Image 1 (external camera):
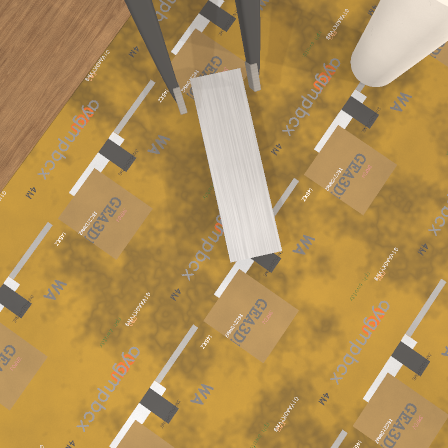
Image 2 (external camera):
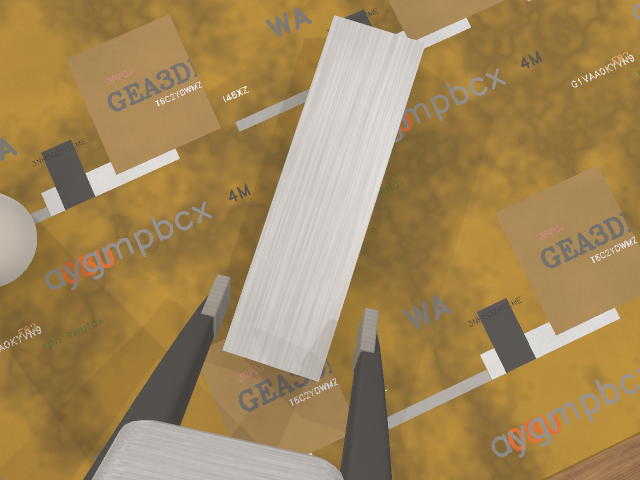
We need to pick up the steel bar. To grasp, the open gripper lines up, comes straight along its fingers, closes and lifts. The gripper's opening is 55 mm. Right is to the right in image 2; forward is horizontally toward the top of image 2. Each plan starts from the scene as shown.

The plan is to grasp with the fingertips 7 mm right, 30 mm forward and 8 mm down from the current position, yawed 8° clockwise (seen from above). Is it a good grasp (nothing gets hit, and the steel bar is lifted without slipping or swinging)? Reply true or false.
false

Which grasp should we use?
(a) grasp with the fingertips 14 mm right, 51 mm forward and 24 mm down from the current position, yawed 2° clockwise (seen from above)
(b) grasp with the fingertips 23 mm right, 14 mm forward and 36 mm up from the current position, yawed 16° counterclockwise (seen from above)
(a)

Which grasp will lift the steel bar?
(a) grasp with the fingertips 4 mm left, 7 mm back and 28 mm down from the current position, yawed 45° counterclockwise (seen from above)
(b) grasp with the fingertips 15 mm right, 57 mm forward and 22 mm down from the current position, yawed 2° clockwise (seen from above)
(b)

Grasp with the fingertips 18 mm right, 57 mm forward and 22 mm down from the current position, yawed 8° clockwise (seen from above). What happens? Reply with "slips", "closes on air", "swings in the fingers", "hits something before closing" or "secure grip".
secure grip

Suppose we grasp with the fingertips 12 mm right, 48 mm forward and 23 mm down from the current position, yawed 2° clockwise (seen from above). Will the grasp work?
Yes

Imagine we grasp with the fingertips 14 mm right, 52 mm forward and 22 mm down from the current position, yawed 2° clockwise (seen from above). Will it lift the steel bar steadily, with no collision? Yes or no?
Yes

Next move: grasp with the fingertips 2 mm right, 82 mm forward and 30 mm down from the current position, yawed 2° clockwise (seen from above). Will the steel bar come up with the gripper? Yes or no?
No

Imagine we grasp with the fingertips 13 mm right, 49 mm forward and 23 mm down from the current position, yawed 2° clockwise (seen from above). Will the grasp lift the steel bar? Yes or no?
Yes
